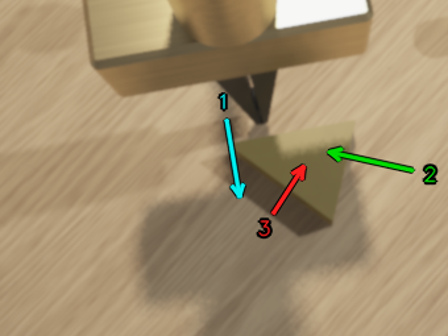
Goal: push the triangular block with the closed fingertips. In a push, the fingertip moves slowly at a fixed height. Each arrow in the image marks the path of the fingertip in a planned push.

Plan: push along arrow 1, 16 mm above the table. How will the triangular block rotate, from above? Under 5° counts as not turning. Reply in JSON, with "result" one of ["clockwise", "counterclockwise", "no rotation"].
{"result": "counterclockwise"}
